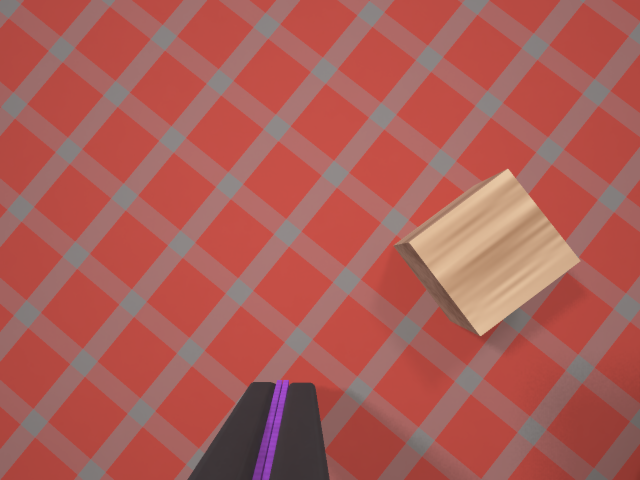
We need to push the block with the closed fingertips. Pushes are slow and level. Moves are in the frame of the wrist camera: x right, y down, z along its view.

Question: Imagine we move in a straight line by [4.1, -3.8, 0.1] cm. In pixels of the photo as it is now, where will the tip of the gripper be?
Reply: [459, 232]

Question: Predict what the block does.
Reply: It slides, and turns clockwise by about 30° (seen from above).
